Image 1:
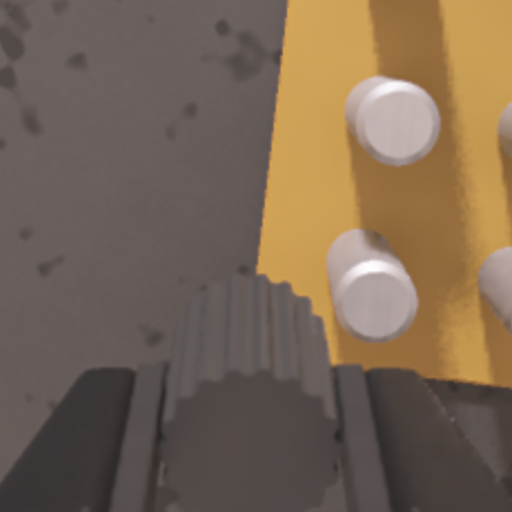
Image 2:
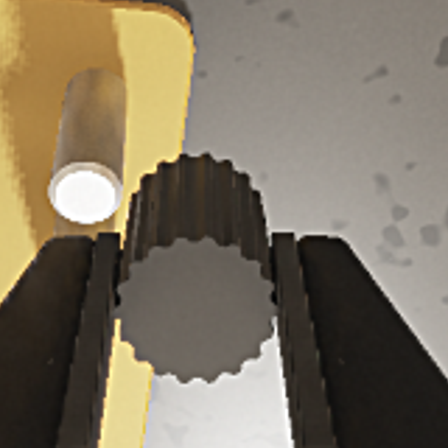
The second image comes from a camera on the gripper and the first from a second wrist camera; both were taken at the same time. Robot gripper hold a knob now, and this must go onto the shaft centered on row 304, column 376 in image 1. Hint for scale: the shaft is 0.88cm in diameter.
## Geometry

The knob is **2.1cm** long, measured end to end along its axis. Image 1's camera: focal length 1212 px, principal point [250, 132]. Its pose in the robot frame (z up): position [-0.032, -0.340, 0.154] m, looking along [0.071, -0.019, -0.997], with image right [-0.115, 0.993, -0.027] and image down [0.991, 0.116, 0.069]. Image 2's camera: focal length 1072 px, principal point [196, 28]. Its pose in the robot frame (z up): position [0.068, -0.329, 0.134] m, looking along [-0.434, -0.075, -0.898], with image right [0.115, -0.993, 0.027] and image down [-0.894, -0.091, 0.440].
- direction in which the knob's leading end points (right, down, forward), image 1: [0.00, -0.26, 0.97]
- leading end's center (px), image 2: [196, 216]
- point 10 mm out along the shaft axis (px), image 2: [79, 249]
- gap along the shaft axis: 7.7 mm
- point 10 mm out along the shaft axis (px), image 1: [384, 325]
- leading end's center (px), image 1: [250, 345]
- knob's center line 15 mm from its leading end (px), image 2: [196, 281]
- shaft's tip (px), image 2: [85, 196]
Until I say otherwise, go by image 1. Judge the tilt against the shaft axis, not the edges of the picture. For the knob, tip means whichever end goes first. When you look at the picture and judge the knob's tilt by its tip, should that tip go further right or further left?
The tip should go further right.
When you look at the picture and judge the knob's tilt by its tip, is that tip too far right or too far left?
The tip is too far left.
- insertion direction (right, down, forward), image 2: [-0.03, -0.44, 0.90]
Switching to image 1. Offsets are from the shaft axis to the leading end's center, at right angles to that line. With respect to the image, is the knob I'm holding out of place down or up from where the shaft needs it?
down
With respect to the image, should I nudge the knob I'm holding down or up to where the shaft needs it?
up
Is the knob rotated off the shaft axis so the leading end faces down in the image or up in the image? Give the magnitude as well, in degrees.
11° up
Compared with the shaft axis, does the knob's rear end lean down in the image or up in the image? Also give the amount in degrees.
11° down
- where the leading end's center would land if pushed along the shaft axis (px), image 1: [252, 327]
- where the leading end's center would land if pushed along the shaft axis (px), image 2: [194, 177]
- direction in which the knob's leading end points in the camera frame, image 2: [0.00, -0.26, 0.97]
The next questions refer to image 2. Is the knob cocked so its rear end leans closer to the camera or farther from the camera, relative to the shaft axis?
closer
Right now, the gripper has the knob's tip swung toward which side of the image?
Right
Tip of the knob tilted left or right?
Right
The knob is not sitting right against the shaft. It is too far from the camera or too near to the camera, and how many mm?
Too near to the camera, by 3.2 mm.
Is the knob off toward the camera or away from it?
toward
